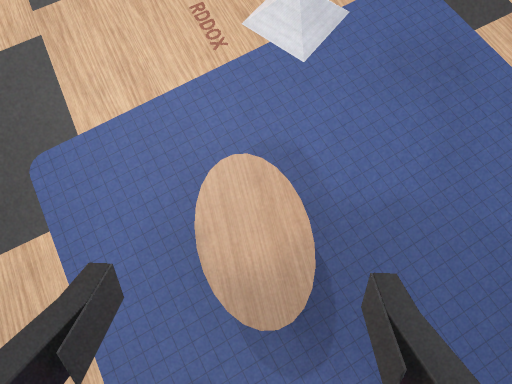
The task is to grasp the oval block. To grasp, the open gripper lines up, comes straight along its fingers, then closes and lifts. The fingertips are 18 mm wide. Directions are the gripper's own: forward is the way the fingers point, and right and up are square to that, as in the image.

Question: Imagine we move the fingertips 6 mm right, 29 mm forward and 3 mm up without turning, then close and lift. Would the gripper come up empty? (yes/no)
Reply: yes

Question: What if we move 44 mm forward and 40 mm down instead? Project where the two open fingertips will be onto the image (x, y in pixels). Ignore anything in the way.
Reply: [168, 269] and [332, 275]

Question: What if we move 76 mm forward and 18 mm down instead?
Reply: [177, 206] and [328, 210]

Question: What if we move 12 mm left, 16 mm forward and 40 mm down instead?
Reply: [127, 310] and [315, 318]

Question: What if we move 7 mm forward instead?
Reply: [126, 267] and [360, 275]

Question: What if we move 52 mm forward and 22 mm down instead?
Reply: [167, 235] and [334, 240]

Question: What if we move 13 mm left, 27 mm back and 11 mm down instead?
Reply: [50, 368] and [336, 382]
